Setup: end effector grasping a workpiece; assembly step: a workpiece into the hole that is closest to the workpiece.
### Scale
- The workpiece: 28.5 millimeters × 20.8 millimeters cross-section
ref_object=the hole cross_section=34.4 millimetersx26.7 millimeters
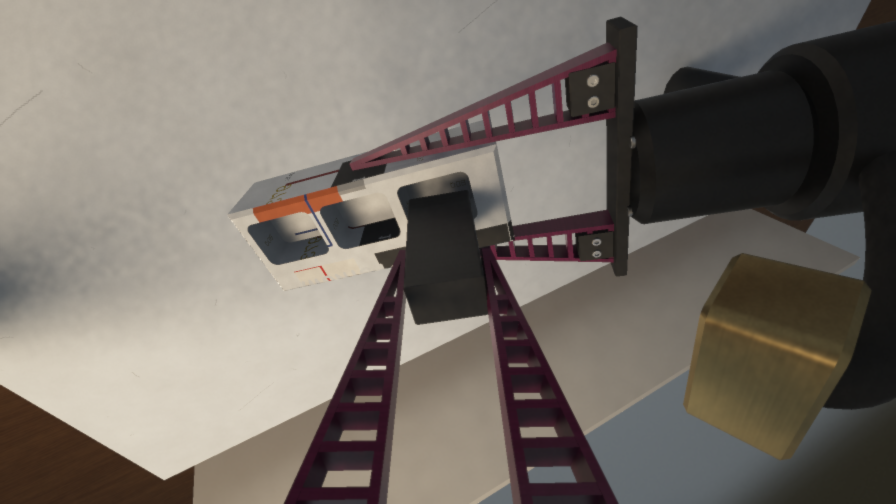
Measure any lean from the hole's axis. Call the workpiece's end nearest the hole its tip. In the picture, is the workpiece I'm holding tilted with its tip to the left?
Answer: Yes

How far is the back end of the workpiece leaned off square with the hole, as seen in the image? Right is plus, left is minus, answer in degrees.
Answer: 2°

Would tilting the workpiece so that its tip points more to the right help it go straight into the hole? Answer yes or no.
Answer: yes

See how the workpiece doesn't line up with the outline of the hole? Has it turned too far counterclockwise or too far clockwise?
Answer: clockwise

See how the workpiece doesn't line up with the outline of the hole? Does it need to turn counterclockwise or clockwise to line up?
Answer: counterclockwise

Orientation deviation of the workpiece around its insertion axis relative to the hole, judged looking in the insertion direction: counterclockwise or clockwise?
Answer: clockwise

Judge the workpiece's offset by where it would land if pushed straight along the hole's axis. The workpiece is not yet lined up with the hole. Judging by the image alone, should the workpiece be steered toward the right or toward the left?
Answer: Toward the left

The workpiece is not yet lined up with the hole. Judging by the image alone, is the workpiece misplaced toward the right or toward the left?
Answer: Toward the right

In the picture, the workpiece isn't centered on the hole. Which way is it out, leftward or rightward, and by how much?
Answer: Rightward, 1.7 mm

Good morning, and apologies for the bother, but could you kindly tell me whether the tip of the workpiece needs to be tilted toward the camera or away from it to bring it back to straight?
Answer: Away

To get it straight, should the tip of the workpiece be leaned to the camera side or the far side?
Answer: Lean it 2° to the far side.

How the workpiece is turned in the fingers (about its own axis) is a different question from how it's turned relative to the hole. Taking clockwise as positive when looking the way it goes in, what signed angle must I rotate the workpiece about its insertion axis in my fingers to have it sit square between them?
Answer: 9°

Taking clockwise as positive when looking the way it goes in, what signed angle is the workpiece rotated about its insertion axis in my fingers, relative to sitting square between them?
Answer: -9°

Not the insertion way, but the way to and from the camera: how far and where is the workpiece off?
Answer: 4.4 mm too far from the camera

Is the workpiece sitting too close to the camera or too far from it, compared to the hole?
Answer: Too far

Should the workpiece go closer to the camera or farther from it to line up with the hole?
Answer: Closer
